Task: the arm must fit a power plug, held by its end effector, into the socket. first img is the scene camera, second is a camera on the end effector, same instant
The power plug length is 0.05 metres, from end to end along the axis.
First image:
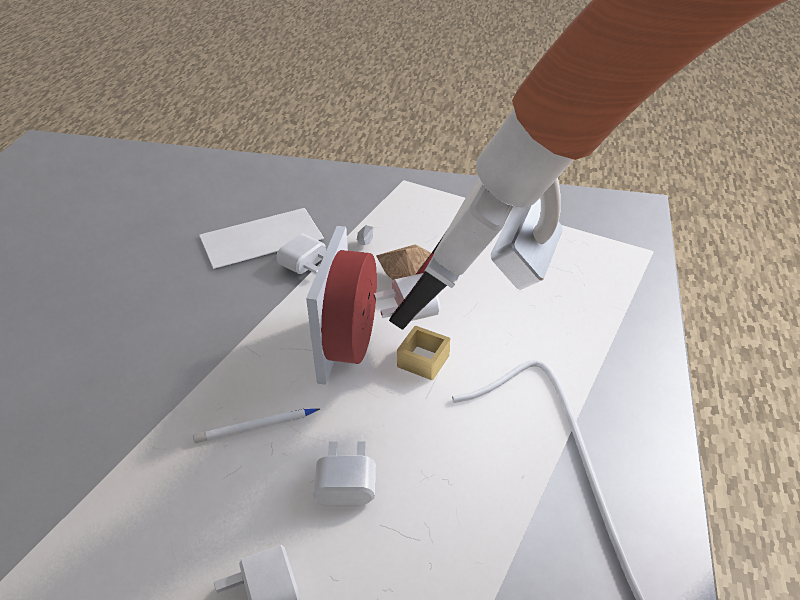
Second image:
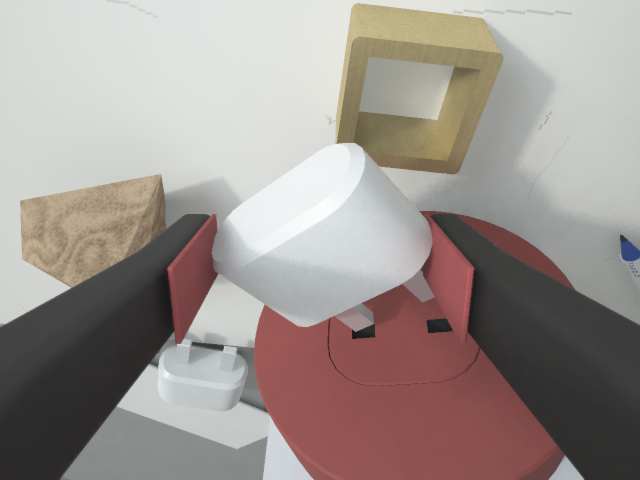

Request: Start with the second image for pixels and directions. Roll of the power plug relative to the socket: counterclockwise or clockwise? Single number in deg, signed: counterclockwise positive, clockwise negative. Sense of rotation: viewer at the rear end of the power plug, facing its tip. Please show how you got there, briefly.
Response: Across its tip, its midline runs from [356, 326] to [443, 288]
Matched to the socket, that would run from [356, 324] to [443, 290]
So it's rolled about 3° counterclockwise
So: 3
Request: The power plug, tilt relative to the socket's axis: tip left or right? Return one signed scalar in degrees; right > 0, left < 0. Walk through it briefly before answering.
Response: Tip at [397, 308]
30 mm back along its center line: [330, 251]
If it were straight, that would be at [386, 233]
The difference has a component of 58.1 px left
At about 4.21 px/mm, that's 58.1 / 4.21 = 13.8 mm
Its rear end leans asin(13.8 / 30) = 27° that way, so its tip points right
So: 27
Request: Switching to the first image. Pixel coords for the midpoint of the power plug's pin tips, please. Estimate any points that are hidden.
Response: [377, 305]
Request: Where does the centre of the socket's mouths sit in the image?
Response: [366, 304]
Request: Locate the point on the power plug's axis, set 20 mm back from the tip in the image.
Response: [400, 300]
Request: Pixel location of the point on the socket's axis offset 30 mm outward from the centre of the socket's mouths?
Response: [400, 308]
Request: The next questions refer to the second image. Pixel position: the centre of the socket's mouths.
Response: [400, 328]
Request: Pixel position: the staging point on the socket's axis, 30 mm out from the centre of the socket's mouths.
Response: [390, 261]
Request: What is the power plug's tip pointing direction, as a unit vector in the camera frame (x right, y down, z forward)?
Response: [0.63, 0.54, 0.55]
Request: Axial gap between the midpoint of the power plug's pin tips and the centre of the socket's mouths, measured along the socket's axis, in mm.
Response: 10.2 mm
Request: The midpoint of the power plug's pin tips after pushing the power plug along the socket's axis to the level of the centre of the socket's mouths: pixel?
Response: [400, 328]
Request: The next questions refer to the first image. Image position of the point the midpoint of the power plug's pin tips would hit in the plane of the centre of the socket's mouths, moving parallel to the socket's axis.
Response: [366, 304]
